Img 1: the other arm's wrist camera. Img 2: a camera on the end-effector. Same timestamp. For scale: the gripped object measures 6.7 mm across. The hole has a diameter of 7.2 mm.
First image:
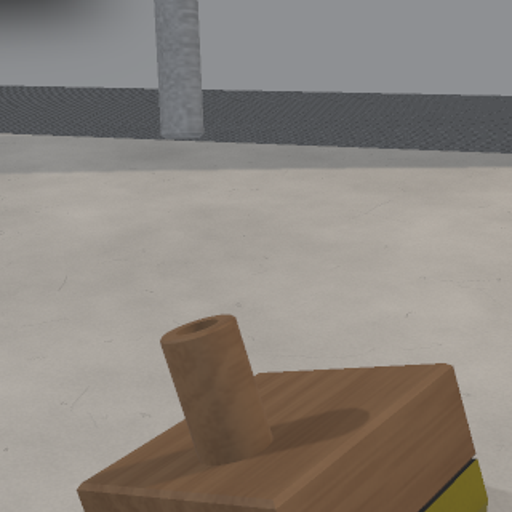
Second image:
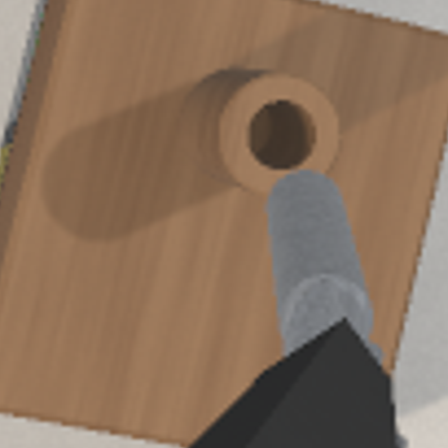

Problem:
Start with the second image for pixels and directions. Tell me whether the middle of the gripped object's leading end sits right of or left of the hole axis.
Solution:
Left

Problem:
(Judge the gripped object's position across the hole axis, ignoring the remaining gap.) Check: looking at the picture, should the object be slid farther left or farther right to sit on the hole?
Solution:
Farther right

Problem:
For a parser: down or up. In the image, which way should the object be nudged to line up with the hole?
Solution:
up

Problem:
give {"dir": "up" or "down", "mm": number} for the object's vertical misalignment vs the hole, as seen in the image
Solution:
{"dir": "down", "mm": 4.5}

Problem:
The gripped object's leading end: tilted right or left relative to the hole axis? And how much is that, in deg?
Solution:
Right, 12°

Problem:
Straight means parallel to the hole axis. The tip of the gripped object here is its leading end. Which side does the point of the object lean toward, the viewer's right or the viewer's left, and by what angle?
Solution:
The viewer's right, 12°

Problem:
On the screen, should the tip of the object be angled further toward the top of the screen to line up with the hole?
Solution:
No

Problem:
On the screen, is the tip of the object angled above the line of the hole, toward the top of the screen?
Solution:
Yes

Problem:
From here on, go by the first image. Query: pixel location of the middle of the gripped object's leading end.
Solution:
(182, 138)

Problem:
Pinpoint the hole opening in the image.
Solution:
(197, 327)

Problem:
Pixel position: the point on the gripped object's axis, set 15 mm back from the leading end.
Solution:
(177, 37)

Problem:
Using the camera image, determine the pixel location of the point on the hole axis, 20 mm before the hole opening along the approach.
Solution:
(158, 207)

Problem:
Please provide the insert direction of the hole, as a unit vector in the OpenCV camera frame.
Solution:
[0.30, 0.93, 0.20]

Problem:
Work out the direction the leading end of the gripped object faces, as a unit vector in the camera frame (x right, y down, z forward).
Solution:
[0.05, 0.98, 0.18]

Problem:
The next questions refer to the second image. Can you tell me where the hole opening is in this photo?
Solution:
(281, 135)

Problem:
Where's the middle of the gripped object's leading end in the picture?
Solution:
(304, 205)

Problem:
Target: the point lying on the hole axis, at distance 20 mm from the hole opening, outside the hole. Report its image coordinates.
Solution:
(334, 147)

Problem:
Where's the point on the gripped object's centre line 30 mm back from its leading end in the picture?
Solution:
(322, 303)

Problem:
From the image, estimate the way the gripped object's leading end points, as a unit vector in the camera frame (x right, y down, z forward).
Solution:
[-0.08, -0.15, 0.98]

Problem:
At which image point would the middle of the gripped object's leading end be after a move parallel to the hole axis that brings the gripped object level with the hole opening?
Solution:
(231, 180)

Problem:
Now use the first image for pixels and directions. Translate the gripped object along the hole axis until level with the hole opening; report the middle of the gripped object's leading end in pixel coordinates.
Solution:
(236, 313)

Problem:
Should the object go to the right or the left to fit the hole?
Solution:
It should go to the left.

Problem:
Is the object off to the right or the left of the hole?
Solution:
It's off to the right.
